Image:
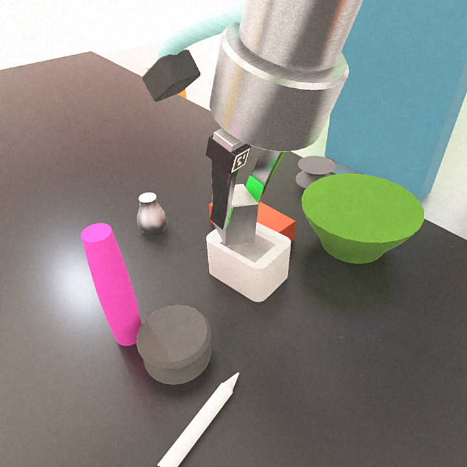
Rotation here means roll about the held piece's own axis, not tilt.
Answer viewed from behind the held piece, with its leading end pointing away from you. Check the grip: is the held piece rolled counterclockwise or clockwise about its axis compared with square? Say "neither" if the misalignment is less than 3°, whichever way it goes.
Clockwise
